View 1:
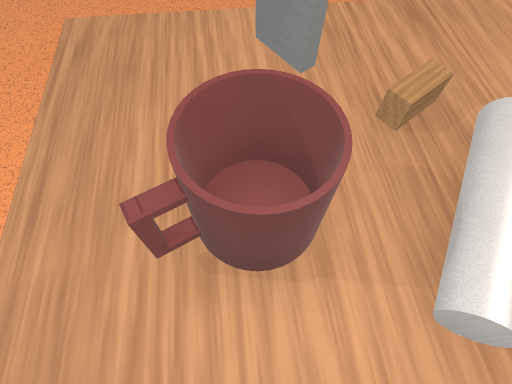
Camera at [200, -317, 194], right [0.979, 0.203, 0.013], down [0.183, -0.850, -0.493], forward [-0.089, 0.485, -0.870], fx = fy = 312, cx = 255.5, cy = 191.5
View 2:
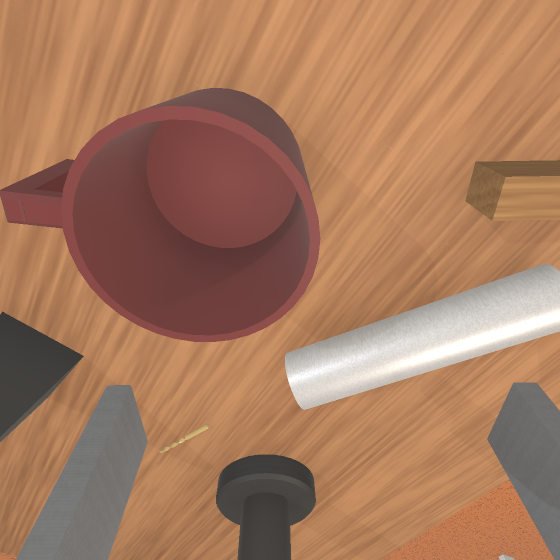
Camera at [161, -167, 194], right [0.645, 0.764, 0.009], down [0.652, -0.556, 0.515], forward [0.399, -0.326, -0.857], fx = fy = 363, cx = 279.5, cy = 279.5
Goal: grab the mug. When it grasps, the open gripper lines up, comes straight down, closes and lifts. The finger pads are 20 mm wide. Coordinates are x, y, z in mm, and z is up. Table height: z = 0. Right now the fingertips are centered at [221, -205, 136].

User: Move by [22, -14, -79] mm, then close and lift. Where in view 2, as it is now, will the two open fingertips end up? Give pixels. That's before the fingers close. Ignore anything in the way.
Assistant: [214, 305] and [397, 304]

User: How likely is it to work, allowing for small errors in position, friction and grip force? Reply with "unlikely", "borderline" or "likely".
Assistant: unlikely

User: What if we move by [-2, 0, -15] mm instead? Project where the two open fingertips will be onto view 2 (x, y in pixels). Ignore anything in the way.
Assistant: [154, 359] and [463, 358]

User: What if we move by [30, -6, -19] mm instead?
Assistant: [223, 418] and [485, 416]

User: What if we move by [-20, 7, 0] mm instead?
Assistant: [86, 348] and [488, 346]

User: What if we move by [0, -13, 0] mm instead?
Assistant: [108, 433] and [446, 431]
